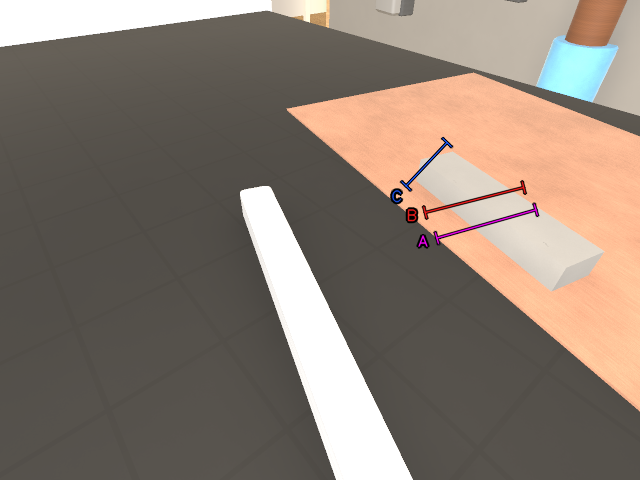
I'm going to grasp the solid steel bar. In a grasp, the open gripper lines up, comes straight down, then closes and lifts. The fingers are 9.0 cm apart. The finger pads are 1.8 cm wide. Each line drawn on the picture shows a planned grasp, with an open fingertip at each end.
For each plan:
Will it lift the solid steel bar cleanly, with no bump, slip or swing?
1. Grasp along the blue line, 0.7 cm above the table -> No
